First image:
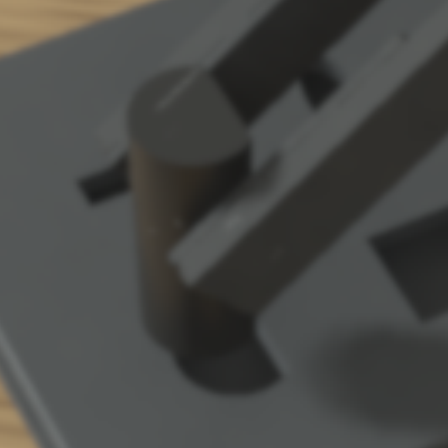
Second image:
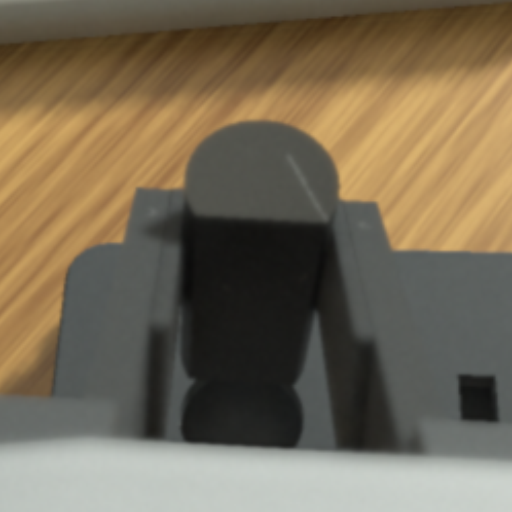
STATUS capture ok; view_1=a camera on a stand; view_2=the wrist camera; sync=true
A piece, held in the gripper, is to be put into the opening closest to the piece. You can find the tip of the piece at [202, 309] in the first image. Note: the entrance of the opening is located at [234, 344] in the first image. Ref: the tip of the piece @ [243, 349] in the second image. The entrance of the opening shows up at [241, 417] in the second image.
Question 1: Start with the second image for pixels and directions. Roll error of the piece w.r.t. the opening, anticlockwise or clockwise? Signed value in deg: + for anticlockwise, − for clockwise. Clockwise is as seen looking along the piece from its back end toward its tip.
0
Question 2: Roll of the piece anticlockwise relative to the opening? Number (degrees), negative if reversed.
0
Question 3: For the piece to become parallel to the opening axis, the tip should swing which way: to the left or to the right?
Right
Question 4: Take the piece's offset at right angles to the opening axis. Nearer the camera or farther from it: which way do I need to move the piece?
Nearer the camera.
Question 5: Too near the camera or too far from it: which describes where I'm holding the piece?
Too far from it.
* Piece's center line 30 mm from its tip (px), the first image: [193, 122]
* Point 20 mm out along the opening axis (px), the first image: [235, 233]
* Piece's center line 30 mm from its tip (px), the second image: [261, 189]
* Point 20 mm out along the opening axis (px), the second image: [240, 331]
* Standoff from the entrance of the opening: 9 mm
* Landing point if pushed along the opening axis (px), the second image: [243, 385]
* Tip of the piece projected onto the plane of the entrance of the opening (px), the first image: [202, 356]
